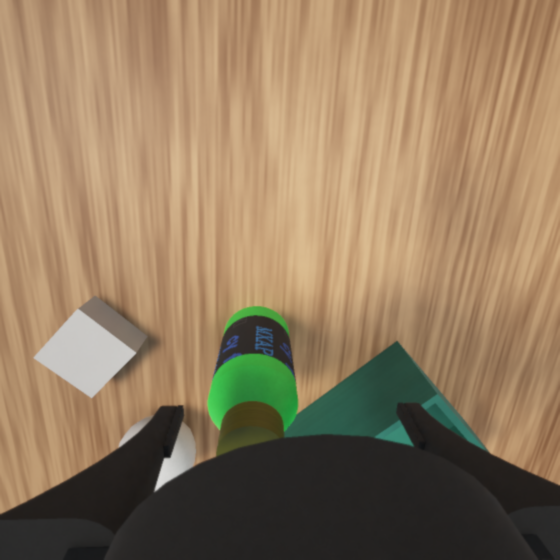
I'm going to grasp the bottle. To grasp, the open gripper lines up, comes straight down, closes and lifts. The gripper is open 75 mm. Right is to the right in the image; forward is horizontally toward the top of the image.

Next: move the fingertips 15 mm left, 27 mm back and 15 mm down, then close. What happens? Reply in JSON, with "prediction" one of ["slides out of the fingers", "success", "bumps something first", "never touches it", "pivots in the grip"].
{"prediction": "success"}

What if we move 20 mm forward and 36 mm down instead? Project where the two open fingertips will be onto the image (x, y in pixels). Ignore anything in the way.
[198, 314] and [371, 314]

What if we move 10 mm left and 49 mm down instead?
[185, 342] and [339, 341]

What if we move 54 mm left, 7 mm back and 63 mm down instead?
[107, 342] and [252, 342]

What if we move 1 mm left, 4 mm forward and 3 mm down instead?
[182, 395] and [392, 393]

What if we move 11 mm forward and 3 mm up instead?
[179, 390] and [403, 388]

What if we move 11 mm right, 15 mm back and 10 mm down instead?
[220, 422] and [408, 420]

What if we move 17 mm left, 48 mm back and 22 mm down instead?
[166, 466] and [331, 462]

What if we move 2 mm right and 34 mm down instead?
[204, 357] and [372, 356]
